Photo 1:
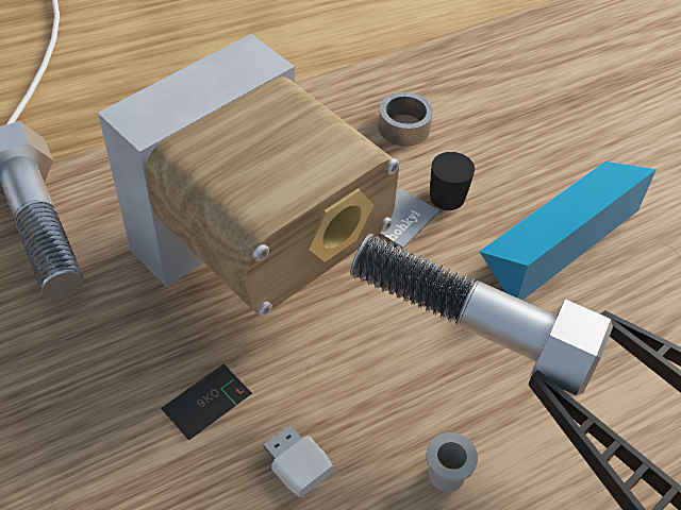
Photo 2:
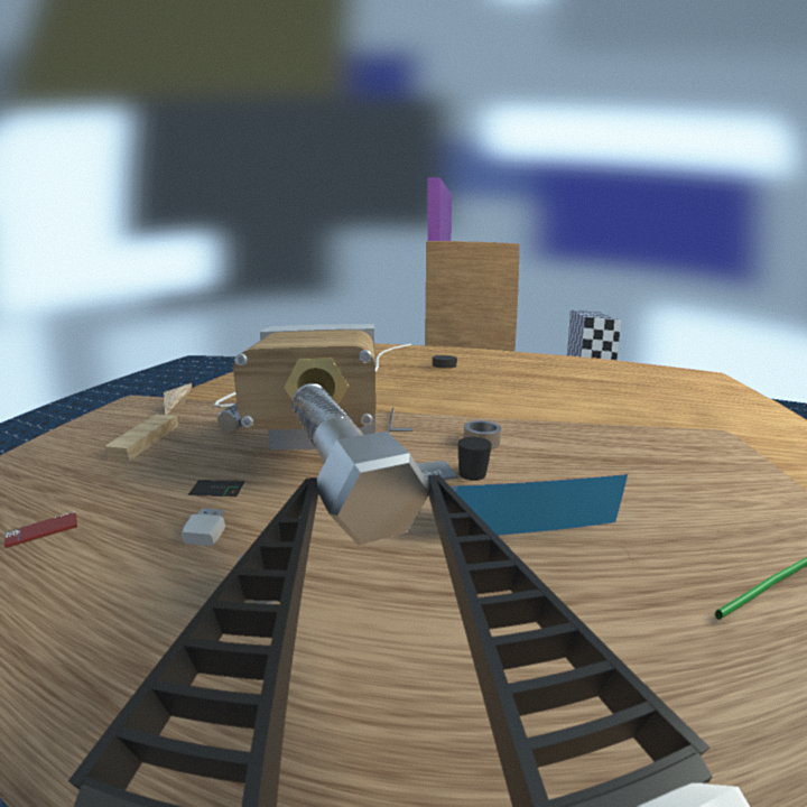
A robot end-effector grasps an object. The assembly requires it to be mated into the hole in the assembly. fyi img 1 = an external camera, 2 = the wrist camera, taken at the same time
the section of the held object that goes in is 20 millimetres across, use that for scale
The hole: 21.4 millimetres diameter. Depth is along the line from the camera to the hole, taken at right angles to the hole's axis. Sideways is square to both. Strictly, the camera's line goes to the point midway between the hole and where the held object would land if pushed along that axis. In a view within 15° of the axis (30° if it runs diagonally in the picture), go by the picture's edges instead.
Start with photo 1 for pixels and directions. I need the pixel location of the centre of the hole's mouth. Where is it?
(342, 227)

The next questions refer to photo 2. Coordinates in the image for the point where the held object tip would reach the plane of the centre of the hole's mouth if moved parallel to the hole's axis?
(312, 394)

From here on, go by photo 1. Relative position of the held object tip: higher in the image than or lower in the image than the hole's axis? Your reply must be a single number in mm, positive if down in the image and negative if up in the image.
4

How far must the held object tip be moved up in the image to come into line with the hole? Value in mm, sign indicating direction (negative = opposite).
4

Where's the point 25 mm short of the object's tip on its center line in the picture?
(416, 280)

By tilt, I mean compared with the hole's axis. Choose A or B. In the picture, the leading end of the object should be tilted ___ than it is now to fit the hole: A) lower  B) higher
B

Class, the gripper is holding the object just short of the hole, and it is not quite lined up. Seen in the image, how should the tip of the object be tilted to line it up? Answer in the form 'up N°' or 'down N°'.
up 16°

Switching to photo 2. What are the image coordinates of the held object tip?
(309, 401)

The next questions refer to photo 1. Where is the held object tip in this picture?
(360, 254)

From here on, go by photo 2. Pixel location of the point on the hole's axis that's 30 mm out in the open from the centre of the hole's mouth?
(308, 403)

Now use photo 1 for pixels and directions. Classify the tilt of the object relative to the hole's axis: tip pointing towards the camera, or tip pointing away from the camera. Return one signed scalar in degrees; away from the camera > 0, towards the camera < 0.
-14

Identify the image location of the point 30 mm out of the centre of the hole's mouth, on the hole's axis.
(394, 270)

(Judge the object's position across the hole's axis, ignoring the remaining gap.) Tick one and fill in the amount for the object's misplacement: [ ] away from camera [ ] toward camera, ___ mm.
Away from camera, 3 mm

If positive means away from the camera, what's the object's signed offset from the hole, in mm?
+3 mm

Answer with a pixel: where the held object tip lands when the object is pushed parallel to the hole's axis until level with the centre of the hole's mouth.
(338, 235)

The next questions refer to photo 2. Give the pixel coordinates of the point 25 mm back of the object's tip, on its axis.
(322, 418)

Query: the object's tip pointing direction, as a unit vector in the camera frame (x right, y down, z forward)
[-0.43, -0.33, 0.84]

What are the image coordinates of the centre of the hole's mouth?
(316, 386)

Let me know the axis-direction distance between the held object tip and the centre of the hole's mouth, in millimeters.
13
